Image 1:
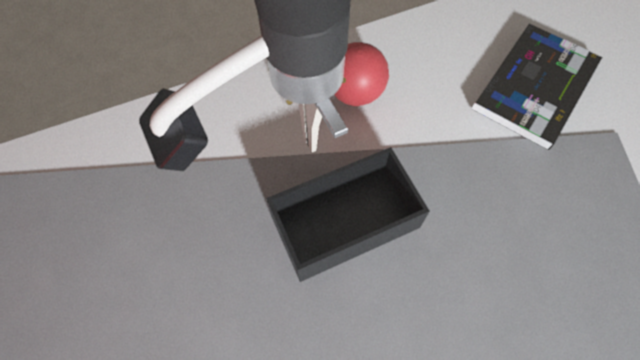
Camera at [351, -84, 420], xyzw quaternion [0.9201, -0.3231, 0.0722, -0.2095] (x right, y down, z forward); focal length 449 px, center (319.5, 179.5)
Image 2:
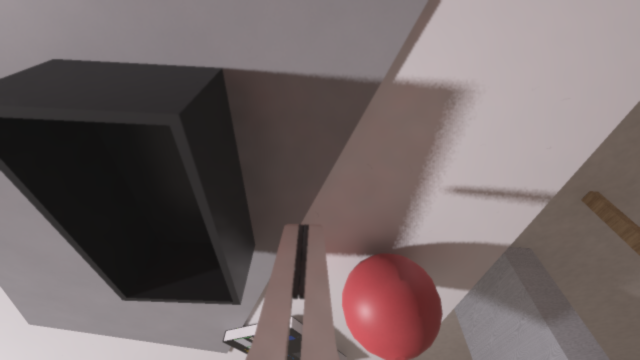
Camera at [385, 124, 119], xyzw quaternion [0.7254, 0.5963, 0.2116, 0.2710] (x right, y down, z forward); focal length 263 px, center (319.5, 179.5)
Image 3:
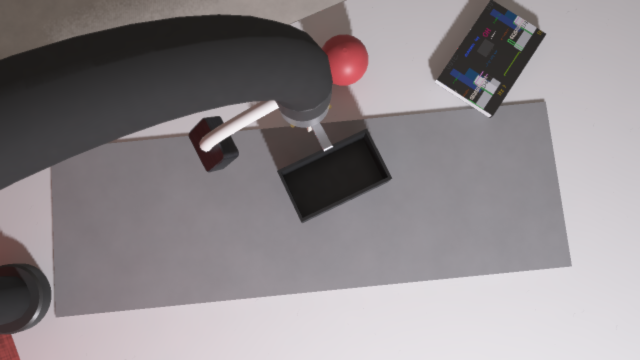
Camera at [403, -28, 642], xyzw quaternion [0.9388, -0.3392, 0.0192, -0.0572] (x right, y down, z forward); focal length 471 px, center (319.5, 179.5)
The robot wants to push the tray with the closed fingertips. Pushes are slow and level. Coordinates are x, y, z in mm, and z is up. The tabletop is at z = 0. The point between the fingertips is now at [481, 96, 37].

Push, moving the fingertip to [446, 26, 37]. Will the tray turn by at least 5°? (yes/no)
yes

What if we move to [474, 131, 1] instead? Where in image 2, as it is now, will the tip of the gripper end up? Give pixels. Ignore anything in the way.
[367, 160]

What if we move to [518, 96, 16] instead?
[320, 237]

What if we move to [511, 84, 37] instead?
[297, 263]

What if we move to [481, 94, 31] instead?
[301, 218]

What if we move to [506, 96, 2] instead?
[316, 208]

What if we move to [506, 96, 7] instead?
[316, 215]

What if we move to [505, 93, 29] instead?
[311, 243]

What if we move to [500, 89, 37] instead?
[301, 250]
